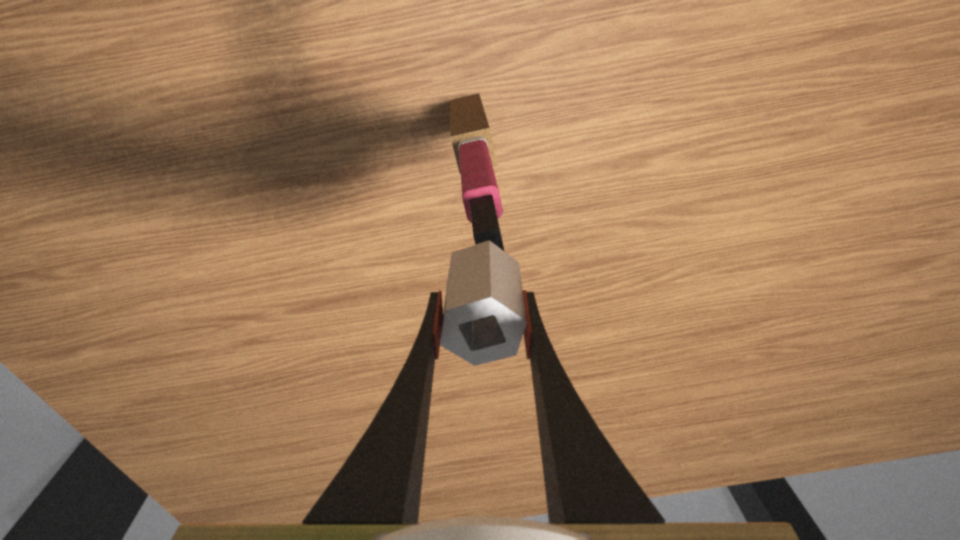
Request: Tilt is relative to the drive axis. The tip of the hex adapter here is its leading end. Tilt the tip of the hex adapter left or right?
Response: Left
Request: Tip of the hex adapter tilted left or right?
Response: Right
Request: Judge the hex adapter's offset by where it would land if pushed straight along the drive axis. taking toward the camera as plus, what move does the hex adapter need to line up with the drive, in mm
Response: -2.9 mm
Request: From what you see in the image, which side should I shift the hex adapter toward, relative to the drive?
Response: The right
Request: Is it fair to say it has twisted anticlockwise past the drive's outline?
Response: Yes
